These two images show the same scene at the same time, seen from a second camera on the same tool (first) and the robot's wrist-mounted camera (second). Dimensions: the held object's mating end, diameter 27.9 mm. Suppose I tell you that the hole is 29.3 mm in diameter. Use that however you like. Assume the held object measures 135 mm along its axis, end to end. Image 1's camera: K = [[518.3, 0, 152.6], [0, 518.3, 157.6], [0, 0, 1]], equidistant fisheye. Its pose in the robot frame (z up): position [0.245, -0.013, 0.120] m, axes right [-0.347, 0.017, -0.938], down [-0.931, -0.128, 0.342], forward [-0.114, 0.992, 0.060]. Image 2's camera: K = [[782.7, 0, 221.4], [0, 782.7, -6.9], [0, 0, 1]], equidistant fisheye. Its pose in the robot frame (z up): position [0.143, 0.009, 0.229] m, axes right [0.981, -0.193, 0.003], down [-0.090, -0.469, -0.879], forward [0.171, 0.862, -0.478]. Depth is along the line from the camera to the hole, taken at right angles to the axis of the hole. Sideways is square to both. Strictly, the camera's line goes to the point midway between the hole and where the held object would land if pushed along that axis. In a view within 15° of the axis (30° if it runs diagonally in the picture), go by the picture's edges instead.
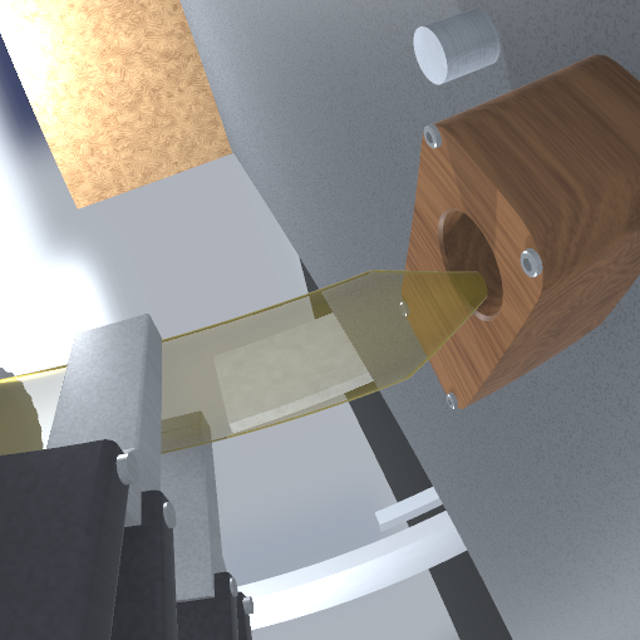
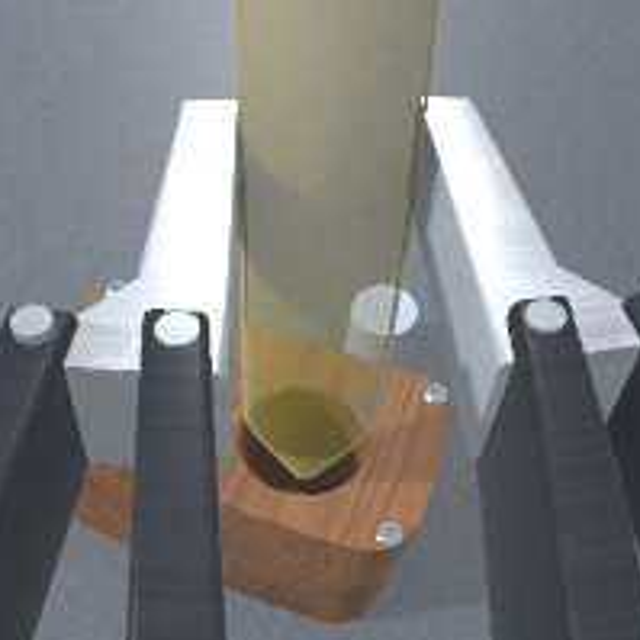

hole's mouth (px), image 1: (468, 265)
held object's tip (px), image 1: (481, 285)
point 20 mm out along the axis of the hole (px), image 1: (401, 297)
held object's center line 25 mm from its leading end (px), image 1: (389, 324)
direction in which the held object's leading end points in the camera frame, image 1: [0.93, -0.34, -0.15]
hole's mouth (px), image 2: (304, 439)
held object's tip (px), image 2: (305, 466)
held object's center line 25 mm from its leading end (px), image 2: (311, 403)
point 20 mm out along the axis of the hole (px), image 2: (312, 396)
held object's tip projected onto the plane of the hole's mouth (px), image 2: (304, 469)
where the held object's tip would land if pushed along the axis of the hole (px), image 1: (485, 282)
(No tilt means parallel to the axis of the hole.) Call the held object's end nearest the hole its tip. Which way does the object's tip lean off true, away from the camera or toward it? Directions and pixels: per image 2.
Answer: Toward
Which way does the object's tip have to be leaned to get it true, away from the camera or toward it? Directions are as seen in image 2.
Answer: Away
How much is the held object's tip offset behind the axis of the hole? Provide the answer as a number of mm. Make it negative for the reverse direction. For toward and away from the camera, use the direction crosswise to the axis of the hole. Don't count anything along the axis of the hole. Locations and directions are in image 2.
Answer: -8
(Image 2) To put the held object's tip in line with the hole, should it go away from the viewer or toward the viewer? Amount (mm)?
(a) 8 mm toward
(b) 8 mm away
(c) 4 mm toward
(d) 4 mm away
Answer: b
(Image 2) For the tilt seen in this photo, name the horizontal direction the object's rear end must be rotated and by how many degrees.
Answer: Right, 3°
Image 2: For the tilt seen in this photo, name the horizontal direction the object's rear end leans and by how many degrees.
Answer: Left, 3°
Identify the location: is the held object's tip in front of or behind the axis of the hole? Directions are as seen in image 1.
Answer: in front
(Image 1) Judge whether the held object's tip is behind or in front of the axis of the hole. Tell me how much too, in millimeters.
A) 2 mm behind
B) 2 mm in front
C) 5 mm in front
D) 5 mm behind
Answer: C
